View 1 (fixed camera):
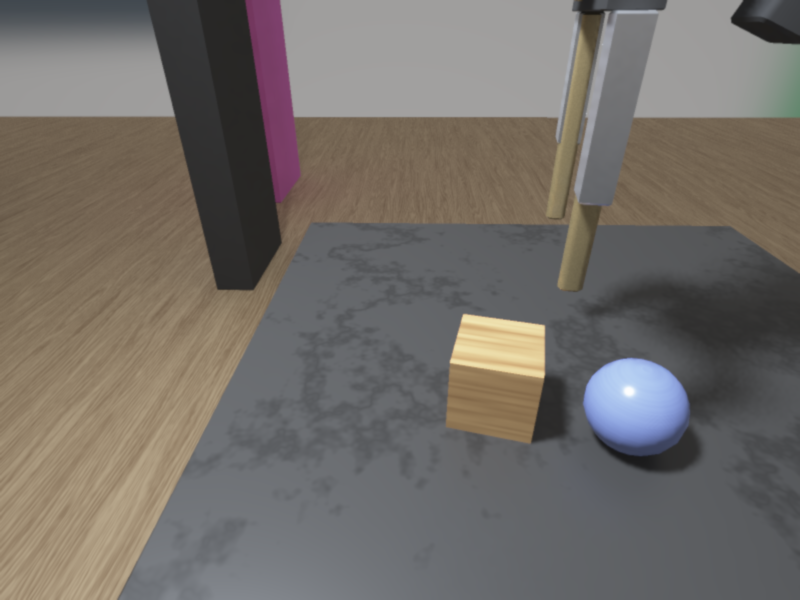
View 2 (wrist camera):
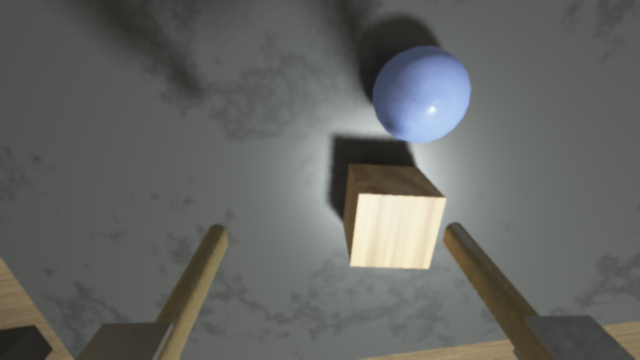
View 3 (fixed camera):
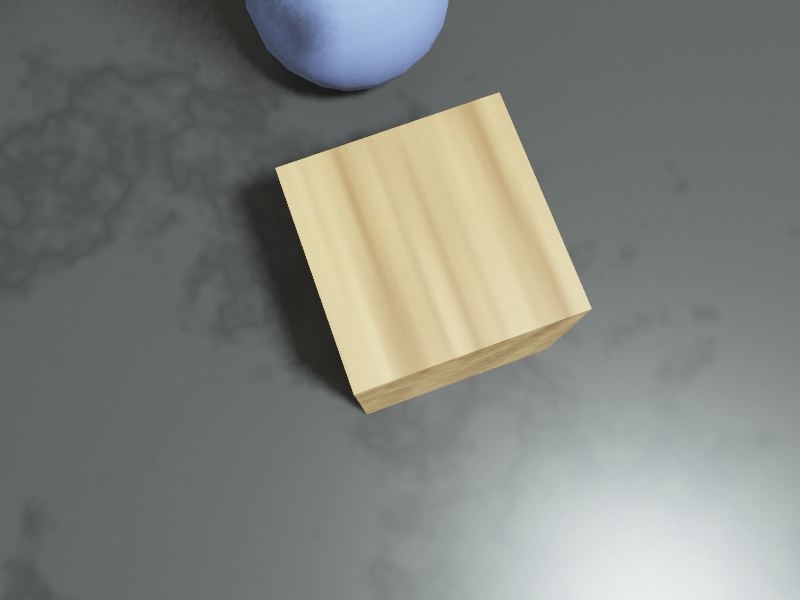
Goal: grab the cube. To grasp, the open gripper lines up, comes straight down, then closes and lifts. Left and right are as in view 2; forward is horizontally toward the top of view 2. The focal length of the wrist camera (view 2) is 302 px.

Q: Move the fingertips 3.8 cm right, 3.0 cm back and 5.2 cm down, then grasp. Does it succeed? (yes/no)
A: yes
